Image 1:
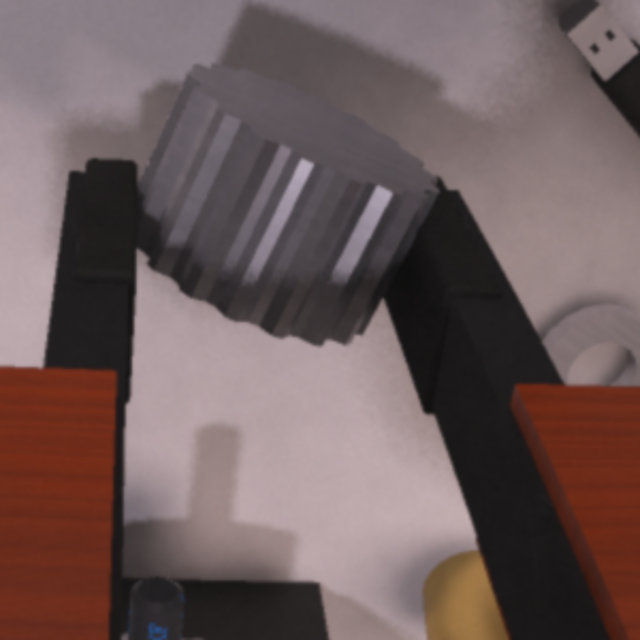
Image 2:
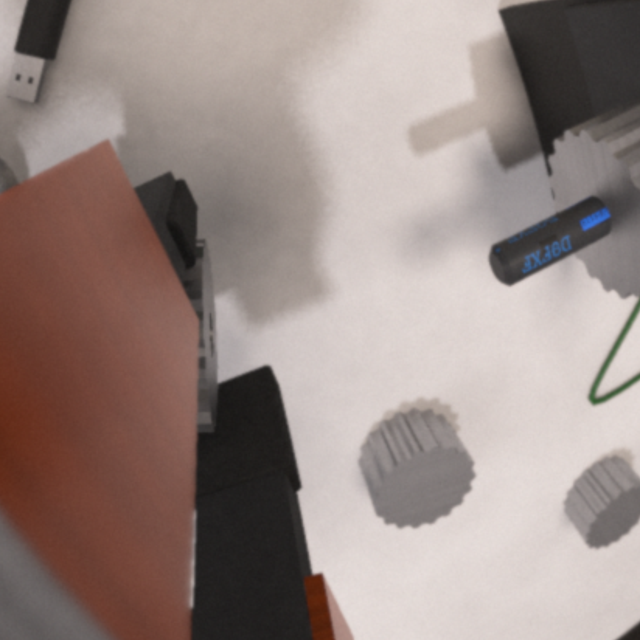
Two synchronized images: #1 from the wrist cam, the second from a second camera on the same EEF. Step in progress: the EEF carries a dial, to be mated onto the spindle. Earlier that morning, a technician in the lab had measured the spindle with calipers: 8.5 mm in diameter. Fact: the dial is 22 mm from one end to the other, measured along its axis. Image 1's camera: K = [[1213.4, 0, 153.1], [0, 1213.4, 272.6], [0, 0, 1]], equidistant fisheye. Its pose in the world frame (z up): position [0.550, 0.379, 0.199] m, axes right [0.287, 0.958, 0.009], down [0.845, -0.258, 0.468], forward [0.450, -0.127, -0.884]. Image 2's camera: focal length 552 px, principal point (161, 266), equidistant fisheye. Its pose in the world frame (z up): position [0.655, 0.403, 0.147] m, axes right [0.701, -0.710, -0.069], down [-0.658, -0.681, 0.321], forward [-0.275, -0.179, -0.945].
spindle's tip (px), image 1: (158, 589)
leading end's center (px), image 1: (246, 269)
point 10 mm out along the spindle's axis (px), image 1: (161, 541)
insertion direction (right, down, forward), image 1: [-0.05, 0.88, 0.47]
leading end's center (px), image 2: (211, 335)
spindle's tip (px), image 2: (496, 268)
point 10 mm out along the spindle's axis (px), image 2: (451, 289)
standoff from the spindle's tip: 54.5 mm
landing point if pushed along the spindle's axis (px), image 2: (477, 220)
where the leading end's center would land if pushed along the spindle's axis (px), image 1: (213, 575)

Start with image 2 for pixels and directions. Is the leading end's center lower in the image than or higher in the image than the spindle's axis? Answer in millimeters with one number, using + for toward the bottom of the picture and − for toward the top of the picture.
-9.5

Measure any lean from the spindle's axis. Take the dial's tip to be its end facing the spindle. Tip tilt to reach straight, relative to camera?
6° toward the camera.

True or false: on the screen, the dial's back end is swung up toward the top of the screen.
True

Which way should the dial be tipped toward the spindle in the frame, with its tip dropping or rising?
rising

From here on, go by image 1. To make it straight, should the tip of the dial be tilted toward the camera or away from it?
The tip should be tilted 5° away from the camera.

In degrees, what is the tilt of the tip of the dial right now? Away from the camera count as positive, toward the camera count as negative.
-5°

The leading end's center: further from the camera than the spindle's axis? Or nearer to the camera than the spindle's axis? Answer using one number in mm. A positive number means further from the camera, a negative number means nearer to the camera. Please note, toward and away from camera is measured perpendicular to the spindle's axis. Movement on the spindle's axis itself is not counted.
+4.5

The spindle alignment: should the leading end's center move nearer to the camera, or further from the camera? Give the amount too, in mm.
nearer, 4.5 mm
